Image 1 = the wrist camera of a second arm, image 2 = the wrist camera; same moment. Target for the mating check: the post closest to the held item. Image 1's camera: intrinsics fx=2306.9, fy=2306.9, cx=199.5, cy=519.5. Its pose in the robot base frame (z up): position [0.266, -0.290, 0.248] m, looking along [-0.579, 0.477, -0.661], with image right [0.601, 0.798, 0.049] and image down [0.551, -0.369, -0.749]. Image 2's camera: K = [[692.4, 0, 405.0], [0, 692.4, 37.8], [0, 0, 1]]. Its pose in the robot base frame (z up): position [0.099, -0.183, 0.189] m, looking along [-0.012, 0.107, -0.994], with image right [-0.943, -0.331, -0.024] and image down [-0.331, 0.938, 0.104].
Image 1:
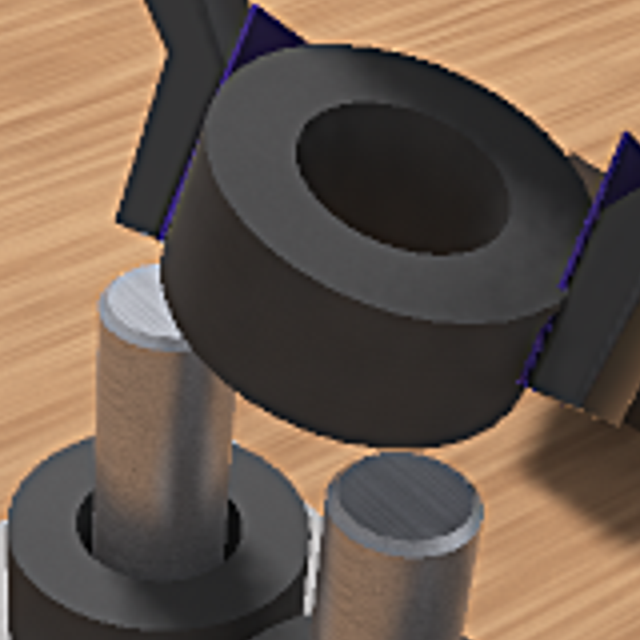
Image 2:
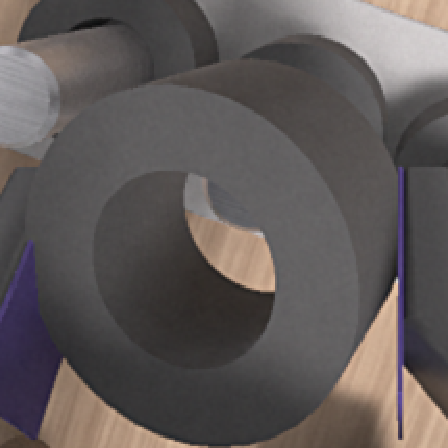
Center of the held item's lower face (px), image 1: [348, 306]
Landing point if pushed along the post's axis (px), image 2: [294, 157]
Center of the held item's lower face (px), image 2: [258, 210]
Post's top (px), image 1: [405, 495]
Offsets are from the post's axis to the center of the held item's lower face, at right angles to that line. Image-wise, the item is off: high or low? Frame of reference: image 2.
High
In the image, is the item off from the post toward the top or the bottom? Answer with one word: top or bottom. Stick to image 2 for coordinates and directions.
top
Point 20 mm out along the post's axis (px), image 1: [424, 366]
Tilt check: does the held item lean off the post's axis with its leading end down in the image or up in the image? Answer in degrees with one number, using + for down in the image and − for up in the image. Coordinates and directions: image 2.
-1
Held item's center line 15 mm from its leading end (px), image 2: [202, 253]
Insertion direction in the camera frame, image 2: [0.02, -0.10, 0.99]
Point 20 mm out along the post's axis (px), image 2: [221, 224]
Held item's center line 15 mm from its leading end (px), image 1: [389, 210]
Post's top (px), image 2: [251, 184]
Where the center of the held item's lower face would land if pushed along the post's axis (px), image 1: [327, 492]
